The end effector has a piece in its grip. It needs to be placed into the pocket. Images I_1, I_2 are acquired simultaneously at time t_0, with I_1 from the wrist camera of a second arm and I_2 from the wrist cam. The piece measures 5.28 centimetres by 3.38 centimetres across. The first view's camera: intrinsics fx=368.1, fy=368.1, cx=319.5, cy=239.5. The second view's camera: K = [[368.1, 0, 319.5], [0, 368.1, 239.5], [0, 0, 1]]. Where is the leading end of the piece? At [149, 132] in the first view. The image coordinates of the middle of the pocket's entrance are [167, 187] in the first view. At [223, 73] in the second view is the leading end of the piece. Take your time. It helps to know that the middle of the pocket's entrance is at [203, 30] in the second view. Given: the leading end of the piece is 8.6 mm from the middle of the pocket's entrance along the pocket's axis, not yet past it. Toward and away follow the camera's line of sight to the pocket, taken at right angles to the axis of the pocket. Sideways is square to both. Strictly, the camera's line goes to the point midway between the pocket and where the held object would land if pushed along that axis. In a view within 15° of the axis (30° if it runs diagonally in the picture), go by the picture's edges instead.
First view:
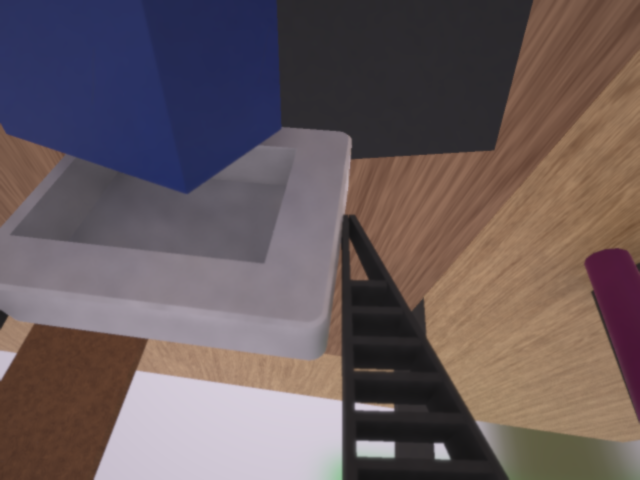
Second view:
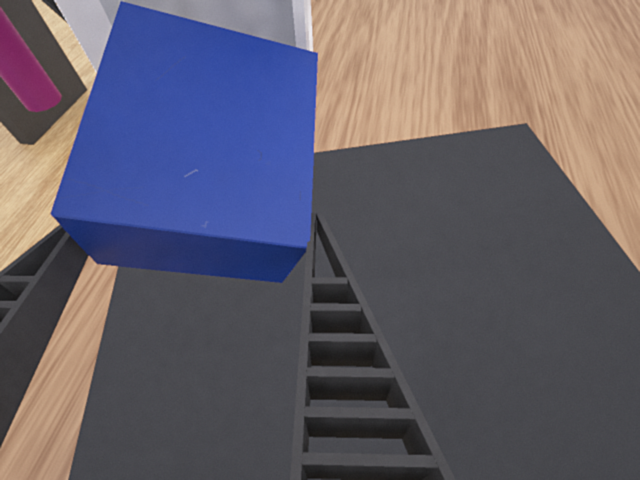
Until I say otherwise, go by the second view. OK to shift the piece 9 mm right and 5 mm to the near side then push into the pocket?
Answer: No. That move goes the wrong way. Swing the piece's tail end 6 degrees left and 10 degrees to the near side, pivoting on its leading end. Twist it 18 degrees counterclockwise, as seen from its tail end. Shift the piece 9 mm left and 5 mm to the near side. Then slide it straight in.

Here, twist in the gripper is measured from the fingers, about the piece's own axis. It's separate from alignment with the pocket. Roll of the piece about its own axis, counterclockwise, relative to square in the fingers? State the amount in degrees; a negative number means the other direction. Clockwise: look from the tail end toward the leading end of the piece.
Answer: -18

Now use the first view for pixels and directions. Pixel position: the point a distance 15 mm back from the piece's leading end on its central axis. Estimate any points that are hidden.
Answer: [130, 65]

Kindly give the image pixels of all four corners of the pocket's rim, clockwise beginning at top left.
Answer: [97, 132], [297, 148], [264, 263], [9, 235]

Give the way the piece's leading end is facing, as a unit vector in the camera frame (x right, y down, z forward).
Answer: [-0.03, 0.77, 0.64]

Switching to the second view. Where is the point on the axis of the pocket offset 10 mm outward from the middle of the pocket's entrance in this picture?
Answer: [196, 47]

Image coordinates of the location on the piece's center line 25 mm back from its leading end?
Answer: [212, 139]

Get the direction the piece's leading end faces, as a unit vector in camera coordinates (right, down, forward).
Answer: [0.03, -0.93, 0.37]

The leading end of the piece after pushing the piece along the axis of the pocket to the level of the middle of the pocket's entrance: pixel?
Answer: [227, 58]

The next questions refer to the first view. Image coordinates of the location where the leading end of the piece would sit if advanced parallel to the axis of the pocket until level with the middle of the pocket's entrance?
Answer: [161, 161]

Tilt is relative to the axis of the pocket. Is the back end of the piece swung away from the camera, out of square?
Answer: Yes

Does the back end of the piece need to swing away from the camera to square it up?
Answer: No
